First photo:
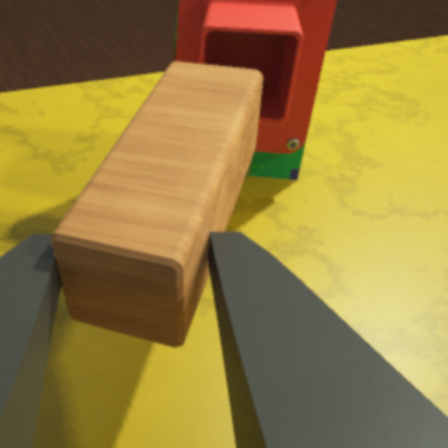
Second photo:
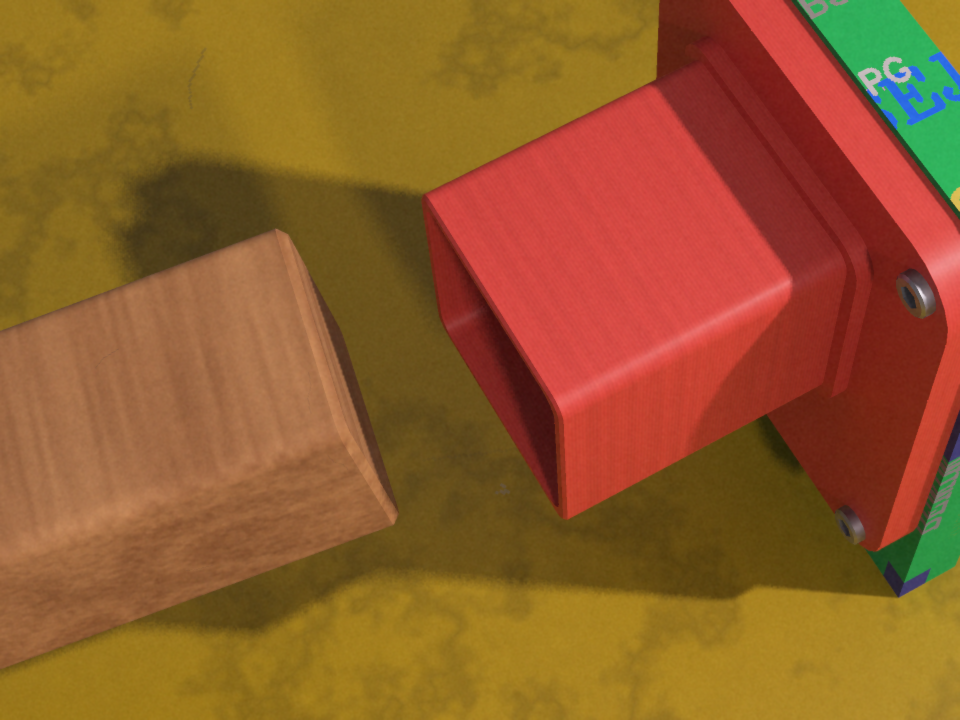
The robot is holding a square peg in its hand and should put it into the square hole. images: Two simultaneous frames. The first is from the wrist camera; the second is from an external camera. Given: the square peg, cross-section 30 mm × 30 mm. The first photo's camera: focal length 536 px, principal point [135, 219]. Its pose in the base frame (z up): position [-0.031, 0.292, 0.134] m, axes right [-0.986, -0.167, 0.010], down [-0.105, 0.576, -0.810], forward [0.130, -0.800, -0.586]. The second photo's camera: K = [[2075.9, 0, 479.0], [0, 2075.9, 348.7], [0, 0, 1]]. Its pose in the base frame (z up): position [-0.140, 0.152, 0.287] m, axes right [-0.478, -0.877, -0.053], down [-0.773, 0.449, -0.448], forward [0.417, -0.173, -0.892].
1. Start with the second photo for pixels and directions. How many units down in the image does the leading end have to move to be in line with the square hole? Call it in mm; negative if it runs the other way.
6.7
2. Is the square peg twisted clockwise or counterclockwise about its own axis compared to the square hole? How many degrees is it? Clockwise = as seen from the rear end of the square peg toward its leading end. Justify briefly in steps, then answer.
Across its leading end, its midline runs from [315, 283] to [375, 474]
Matched to the square hole, that would run from [313, 281] to [376, 476]
So it's rolled about 3° counterclockwise
Answer: 3 degrees counterclockwise
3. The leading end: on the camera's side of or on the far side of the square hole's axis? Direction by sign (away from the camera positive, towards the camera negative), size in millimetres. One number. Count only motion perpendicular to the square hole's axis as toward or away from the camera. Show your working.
The second photo: leading end at [344, 376], square hole at [493, 363]
The first photo: leading end at [214, 106], square hole at [246, 77]
Let g be the gap along the axis, d the offset away from the second photo's camera, and s the offset downward in the second photo
s ≈ -6.7 mm
In the second photo it looks 16.9 mm out along the axis: 0.98 g + 0.18 d = 16.9
In the first photo it looks 8.9 mm out along the axis: 0.35 g + 0.79 d + 0.5 s = 8.9
Solving: g = 15.7 mm, d = 8.6 mm
Answer: 8.6
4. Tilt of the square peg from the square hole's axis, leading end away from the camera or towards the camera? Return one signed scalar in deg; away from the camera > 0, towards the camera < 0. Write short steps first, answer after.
If it were straight, the square peg would be seen about 84° from end-on
It's seen about 95° from end-on
Its rear end leans 95 - 84 = 11° away from the camera, so its leading end points towards the camera
Answer: -11
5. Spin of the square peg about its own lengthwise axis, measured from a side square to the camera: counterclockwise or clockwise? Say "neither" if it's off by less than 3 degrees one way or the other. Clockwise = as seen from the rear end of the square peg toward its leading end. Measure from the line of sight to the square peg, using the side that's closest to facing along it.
Counterclockwise
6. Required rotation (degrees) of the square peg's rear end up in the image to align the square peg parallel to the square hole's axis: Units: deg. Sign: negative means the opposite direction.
-7
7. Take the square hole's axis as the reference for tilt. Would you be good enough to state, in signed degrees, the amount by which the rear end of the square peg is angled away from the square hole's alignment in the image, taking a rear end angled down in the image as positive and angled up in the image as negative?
-7°
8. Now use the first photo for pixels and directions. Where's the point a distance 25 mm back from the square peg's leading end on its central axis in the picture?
[192, 148]
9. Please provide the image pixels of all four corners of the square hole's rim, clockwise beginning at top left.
[205, 29], [299, 35], [283, 121], [198, 114]
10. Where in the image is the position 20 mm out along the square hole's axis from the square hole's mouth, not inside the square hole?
[245, 100]
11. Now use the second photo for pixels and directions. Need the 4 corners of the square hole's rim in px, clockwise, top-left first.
[424, 203], [554, 409], [559, 514], [442, 323]
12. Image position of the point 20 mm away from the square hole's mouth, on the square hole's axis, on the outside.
[344, 439]
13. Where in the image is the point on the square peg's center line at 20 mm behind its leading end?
[191, 433]
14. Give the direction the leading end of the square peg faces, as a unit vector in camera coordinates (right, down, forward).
[0.94, -0.35, -0.03]
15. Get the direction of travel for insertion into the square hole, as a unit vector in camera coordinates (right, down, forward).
[0.88, -0.45, 0.17]
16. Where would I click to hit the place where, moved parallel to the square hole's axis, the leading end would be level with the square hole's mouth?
[457, 319]
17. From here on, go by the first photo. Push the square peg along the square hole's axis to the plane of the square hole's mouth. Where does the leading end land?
[216, 88]
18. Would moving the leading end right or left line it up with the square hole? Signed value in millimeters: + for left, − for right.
-9.9
